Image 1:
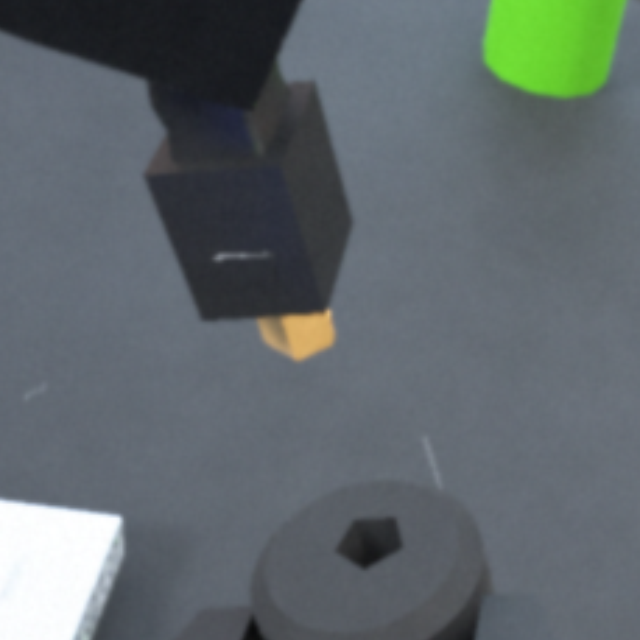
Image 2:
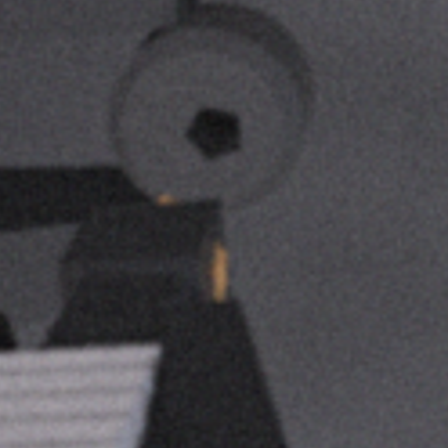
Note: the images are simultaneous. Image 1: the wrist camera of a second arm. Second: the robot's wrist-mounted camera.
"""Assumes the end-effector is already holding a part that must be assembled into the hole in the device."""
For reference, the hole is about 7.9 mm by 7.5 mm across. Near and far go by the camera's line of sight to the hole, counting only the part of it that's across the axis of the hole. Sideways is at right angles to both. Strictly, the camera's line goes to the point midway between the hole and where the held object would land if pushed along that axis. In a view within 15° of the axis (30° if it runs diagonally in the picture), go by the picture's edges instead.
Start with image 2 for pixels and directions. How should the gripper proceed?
It's lined up and straight, so slide it straight in.
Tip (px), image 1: (304, 340)
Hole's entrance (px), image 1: (370, 540)
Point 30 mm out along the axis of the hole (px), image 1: (303, 339)
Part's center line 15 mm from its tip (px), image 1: (261, 210)
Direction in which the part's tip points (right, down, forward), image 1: [0.07, 0.75, 0.66]
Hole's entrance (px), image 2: (214, 133)
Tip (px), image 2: (176, 219)
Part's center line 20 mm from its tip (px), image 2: (140, 295)
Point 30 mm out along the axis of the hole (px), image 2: (173, 220)
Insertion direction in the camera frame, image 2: [0.01, -0.25, 0.97]
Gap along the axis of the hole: 29.7 mm
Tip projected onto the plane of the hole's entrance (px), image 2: (216, 132)
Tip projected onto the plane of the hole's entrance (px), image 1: (370, 538)
